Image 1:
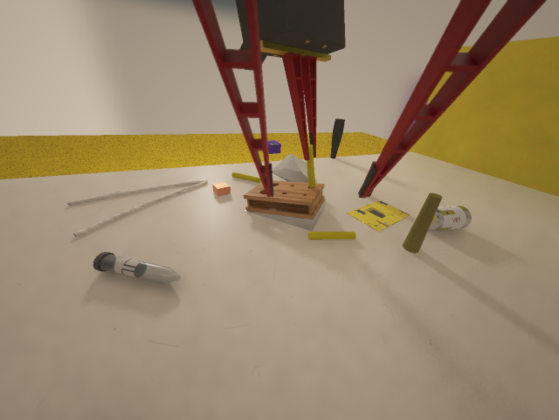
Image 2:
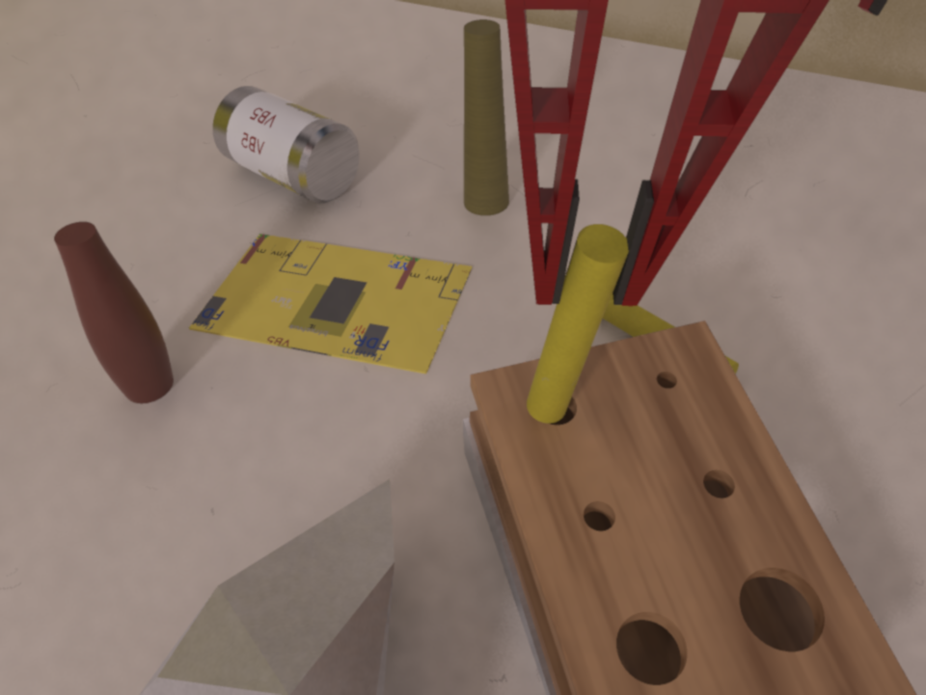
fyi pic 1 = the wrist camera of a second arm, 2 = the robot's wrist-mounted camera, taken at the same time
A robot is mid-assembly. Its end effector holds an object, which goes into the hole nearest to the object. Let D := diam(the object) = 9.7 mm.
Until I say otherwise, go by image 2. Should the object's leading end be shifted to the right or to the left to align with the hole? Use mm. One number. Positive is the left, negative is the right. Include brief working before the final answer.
Tip at (546, 405), hole at (555, 406)
Gap along the axis ≈ 0.6 mm
Pushed straight in, it lands at (546, 406)
Its miss has a component of 9.7 px to the left
Scale that way ≈ 4.16 px/mm
Offset = 9.7 / 4.16 = 2.3 mm
=> -2.3
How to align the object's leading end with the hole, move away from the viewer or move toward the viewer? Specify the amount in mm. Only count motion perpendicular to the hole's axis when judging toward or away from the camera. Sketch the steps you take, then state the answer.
Image 2: tip at (546, 405), hole at (555, 406)
Image 1: tip at (312, 186), hole at (311, 187)
Let g be the gap along the axis, d the offset away from image 2's camera, and s the offset to the right in image 2
s ≈ -2.3 mm
In image 2 it looks -0.2 mm out along the axis: 0.52 g + 0.85 d + 0.01 s = -0.2
In image 1 it looks 1.3 mm out along the axis: 0.93 g - 0.25 d - 0.25 s = 1.3
Solving: g = 0.6 mm, d = -0.6 mm
=> 0.6 mm away
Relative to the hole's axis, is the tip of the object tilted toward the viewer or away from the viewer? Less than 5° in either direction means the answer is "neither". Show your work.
If it were straight, the object would be seen about 31° from end-on
It's seen about 33° from end-on
Its back end leans 33 - 31 = 2° away from the viewer, so its tip points toward the viewer
=> neither
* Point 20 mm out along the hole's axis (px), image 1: (310, 173)
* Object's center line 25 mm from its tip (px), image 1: (310, 169)
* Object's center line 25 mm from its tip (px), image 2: (567, 346)
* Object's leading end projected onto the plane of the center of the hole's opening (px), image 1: (312, 186)
